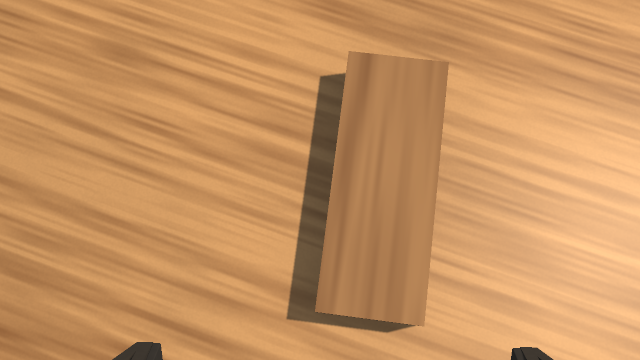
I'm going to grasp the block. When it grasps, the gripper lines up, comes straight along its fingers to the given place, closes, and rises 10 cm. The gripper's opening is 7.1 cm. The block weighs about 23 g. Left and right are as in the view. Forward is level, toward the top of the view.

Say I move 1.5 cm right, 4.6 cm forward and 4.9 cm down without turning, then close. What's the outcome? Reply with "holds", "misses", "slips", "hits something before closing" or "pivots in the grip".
holds

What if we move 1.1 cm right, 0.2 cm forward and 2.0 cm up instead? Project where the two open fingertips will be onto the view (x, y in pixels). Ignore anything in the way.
(192, 350) and (604, 356)

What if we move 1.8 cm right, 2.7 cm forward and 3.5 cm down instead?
(269, 241) and (535, 243)

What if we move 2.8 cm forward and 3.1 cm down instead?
(199, 236) and (471, 239)

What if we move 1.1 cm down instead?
(176, 350) and (496, 354)

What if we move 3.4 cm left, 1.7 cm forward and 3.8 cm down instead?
(77, 280) and (338, 283)
